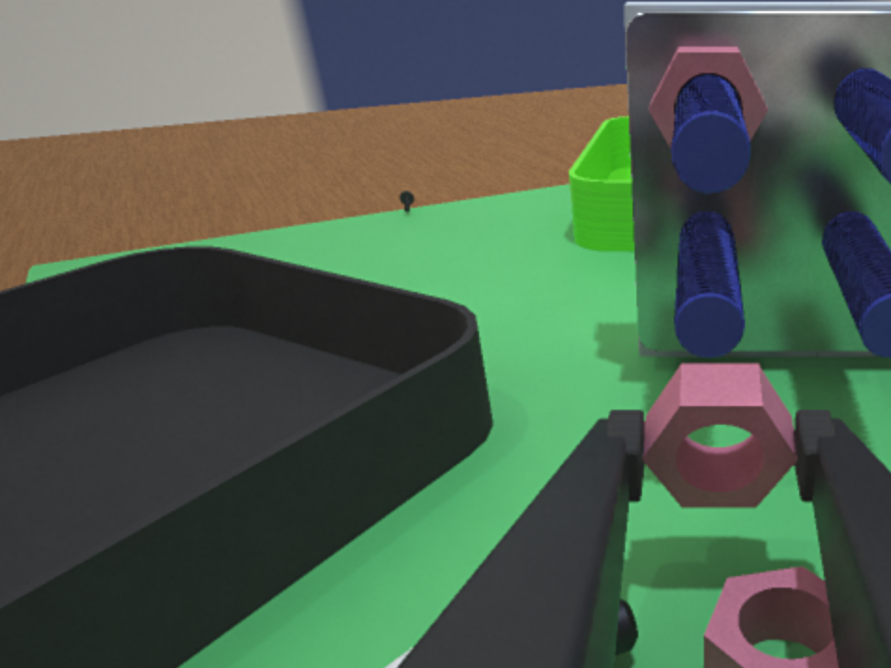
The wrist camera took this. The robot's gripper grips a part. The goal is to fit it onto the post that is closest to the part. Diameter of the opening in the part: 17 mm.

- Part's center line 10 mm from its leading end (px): (719, 447)
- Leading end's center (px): (718, 415)
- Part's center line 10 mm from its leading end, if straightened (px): (719, 442)
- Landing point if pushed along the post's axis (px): (716, 368)
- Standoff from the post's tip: 21 mm
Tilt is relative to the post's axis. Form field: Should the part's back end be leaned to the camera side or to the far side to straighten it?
The back end should be leaned 7° to the camera side.
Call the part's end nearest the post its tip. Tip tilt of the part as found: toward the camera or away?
As found, the tip is tilted 7° toward the camera.
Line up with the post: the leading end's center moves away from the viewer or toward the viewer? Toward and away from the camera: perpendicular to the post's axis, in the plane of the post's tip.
Toward
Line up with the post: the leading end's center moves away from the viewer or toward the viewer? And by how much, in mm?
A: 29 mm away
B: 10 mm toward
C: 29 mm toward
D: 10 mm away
B
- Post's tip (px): (709, 327)
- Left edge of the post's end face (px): (676, 328)
